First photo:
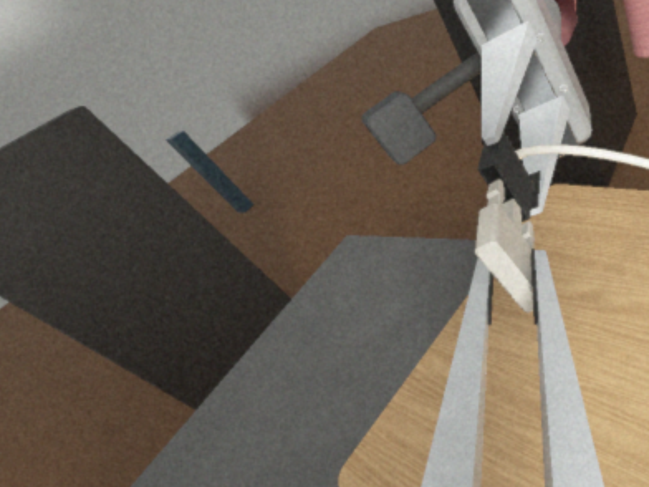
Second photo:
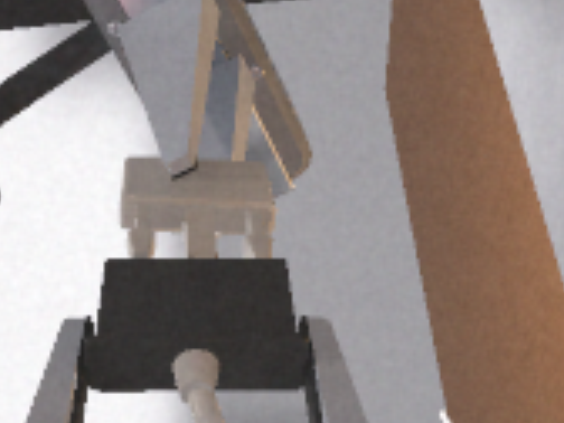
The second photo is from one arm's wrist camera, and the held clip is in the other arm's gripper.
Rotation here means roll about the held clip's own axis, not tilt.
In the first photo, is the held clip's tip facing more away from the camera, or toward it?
Away
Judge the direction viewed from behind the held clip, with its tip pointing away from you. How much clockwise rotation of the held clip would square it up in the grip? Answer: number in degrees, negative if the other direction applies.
31
